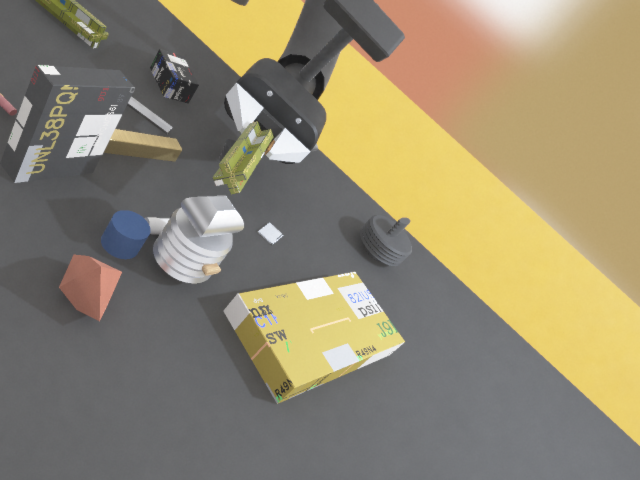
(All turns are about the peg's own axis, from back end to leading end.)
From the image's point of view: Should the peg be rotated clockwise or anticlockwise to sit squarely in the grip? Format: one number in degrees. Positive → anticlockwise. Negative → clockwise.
31
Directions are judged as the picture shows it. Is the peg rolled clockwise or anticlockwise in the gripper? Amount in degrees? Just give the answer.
31° clockwise
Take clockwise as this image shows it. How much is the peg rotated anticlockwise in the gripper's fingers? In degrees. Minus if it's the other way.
-31
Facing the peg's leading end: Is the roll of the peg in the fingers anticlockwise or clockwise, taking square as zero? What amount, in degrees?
31° clockwise
